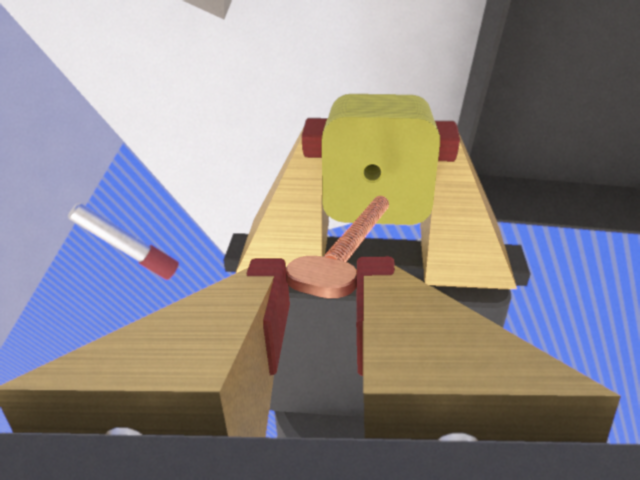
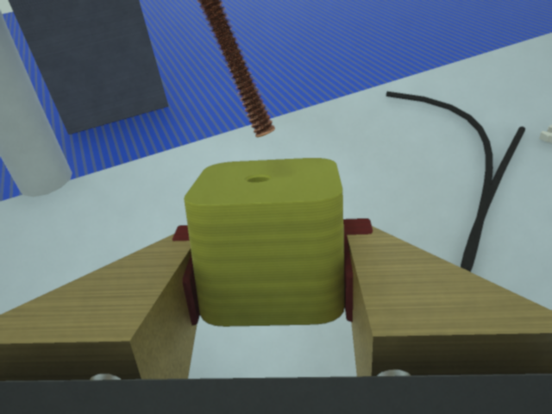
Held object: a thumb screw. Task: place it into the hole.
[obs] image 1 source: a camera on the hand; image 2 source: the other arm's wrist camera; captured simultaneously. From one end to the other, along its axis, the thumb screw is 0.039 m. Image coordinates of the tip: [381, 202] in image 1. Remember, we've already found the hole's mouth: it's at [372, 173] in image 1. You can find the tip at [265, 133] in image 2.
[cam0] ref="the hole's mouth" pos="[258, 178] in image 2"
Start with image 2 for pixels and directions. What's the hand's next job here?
Tilt the thumb screw's rear end 19° to the right, pivoting on its tip. Move the thumb screw 2 mm to the left and 4 mm further from the camera. Then guide it straight in.
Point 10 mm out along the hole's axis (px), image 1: [371, 188]
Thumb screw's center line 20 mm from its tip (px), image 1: [350, 240]
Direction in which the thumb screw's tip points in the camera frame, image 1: [0.41, -0.44, 0.80]
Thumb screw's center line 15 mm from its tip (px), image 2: [231, 51]
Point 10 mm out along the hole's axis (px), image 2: [254, 126]
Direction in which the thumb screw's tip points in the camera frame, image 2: [0.38, 0.87, 0.32]
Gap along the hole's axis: 9 mm
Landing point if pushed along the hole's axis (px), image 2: [269, 183]
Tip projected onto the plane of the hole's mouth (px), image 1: [381, 187]

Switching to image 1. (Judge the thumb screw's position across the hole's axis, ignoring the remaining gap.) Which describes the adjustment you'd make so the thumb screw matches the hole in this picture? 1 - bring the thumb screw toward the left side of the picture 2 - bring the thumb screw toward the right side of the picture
1
